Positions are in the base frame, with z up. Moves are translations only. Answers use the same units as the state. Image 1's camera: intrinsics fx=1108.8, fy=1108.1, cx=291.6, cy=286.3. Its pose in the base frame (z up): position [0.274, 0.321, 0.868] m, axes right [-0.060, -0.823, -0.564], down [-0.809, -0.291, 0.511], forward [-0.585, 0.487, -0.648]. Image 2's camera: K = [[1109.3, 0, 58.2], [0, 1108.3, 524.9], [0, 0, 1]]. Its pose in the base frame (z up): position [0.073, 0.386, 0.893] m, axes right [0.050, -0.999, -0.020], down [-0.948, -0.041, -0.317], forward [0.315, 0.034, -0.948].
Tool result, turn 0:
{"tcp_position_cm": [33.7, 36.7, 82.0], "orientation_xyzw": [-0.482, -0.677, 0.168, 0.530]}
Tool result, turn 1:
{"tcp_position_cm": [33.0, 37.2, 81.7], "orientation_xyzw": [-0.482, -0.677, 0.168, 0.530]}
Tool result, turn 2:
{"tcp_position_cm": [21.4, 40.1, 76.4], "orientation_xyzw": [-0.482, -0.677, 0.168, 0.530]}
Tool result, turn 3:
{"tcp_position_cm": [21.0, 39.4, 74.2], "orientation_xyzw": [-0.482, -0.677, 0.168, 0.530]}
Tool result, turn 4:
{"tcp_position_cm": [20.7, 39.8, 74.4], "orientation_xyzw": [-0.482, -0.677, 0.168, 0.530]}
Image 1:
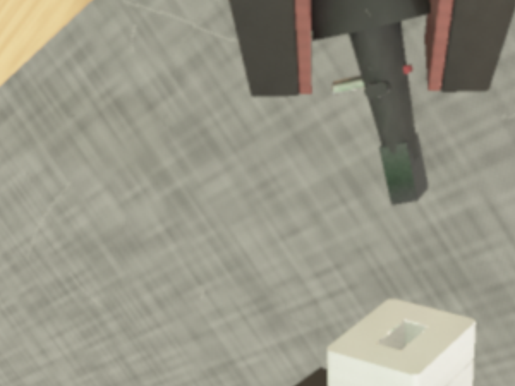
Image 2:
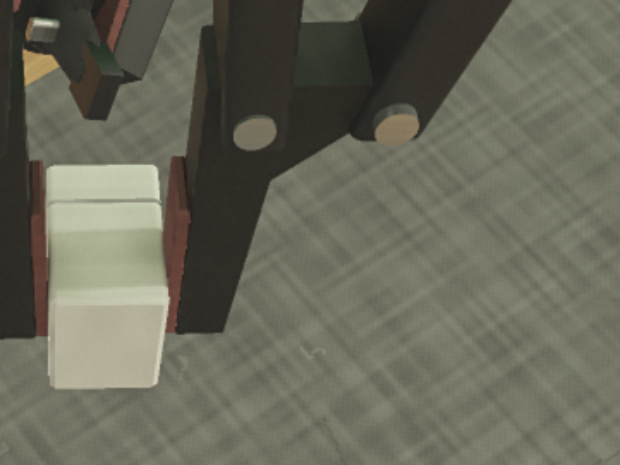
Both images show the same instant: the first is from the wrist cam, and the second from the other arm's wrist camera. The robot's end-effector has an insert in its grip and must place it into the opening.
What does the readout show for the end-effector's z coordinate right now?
74.4 cm

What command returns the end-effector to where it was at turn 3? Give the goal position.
[21.0, 39.4, 74.2]
